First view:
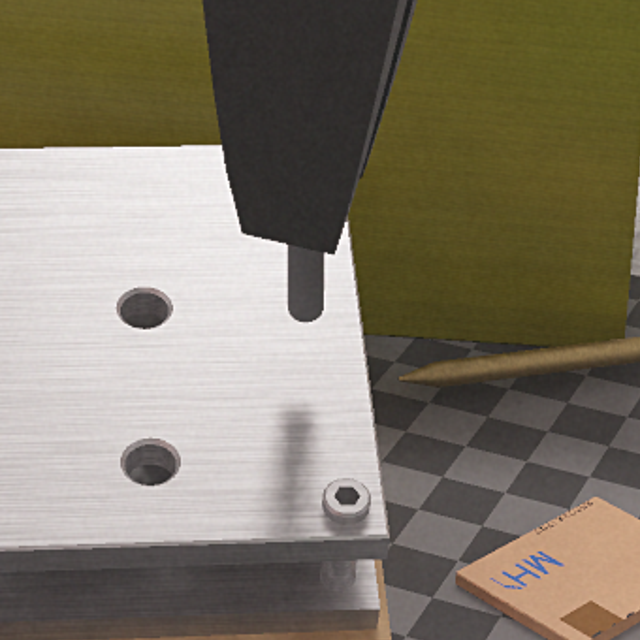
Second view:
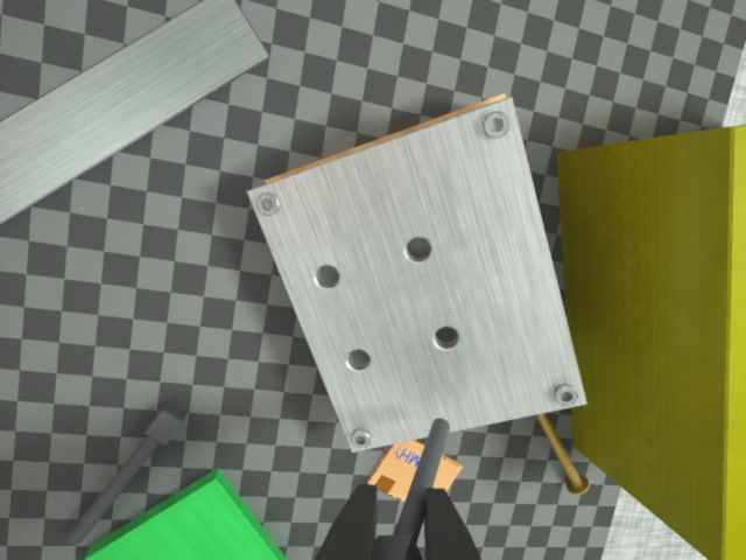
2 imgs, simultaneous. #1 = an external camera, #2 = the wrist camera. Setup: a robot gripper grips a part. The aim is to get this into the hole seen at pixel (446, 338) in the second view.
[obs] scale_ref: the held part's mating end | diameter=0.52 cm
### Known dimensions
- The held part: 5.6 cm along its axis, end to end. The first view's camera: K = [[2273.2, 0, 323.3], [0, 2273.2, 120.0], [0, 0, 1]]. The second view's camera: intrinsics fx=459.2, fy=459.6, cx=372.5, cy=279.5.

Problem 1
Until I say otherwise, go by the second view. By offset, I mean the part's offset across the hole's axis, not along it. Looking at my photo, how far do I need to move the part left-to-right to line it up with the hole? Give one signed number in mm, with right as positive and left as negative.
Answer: +2.3 mm
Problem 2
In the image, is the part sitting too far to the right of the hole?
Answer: No
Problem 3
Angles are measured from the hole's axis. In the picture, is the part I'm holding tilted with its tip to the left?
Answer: No
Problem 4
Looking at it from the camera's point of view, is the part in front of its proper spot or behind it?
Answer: behind
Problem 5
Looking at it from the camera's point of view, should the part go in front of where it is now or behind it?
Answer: front
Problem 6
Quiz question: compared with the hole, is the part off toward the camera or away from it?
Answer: Away from it
